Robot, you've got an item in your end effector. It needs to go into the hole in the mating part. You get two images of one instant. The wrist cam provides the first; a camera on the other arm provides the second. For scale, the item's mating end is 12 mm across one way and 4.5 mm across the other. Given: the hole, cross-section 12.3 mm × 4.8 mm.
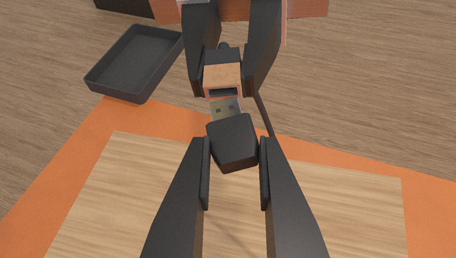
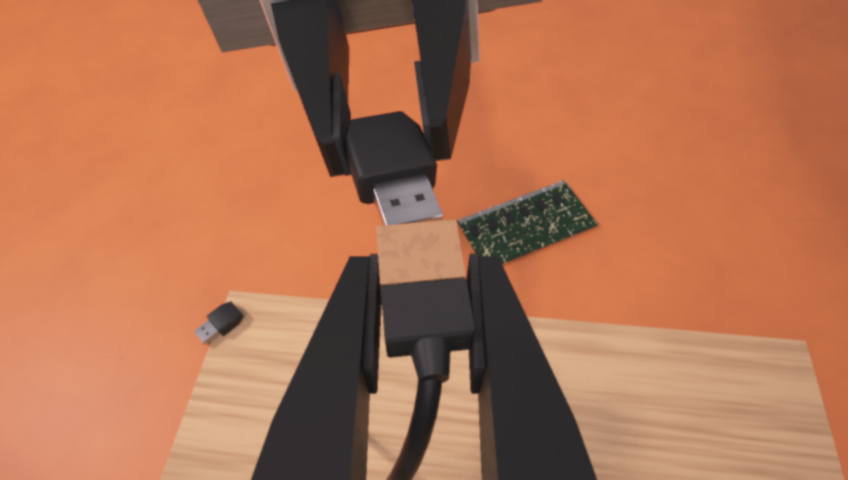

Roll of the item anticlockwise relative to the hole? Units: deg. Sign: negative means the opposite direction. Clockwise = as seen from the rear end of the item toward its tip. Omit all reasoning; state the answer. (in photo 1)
3

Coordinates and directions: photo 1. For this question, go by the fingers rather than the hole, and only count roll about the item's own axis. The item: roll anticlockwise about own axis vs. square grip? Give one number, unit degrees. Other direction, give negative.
10

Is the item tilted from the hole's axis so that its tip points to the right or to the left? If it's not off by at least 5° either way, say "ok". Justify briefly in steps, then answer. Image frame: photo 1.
Tip at (223, 102)
30 mm back along its center line: (238, 163)
If it were straight, that would be at (222, 165)
The difference has a component of 16.8 px to the right
At about 2.85 px/mm, that's 16.8 / 2.85 = 5.9 mm
Its rear end leans asin(5.9 / 30) = 11° that way, so its tip points to the left
So: left

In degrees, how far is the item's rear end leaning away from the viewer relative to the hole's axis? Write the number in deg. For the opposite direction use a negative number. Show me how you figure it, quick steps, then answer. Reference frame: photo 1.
If it were straight, the item would be seen about 48° from end-on
It's seen about 48° from end-on
Its rear end leans 48 - 48 = 0°
So: 0

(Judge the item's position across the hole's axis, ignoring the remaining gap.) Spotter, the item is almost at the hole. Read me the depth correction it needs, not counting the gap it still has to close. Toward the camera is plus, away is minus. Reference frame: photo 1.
+2.6 mm

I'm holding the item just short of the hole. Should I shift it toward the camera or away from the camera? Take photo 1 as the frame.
I should shift it toward the camera.

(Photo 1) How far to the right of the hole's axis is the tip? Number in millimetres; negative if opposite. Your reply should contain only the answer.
0.3
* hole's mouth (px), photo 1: (222, 92)
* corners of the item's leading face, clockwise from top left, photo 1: (207, 102), (236, 94), (238, 101), (210, 109)
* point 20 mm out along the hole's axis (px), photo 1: (221, 131)
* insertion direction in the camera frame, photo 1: [0.00, -0.80, 0.61]
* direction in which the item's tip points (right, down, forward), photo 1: [-0.19, -0.78, 0.60]
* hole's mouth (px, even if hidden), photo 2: (416, 233)
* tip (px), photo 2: (415, 227)
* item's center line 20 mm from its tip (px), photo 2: (389, 158)
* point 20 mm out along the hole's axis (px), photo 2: (407, 157)
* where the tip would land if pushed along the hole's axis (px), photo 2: (416, 240)
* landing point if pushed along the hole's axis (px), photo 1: (223, 96)
